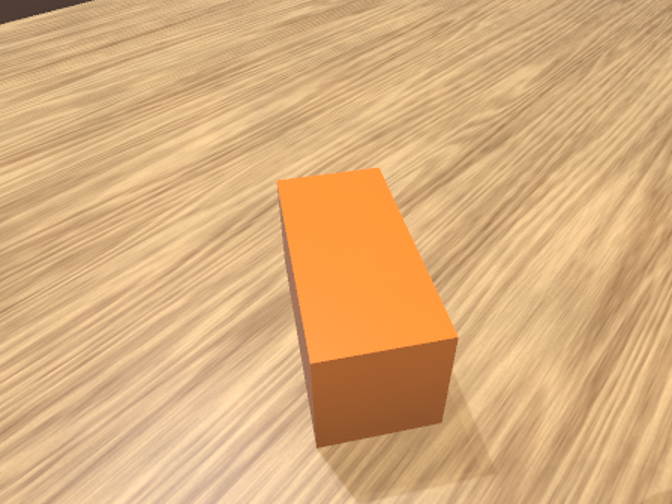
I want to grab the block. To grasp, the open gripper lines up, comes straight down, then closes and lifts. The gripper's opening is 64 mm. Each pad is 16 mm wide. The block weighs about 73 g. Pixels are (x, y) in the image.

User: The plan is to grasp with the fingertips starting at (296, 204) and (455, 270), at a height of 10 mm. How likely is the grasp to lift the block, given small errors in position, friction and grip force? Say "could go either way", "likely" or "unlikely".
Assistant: unlikely
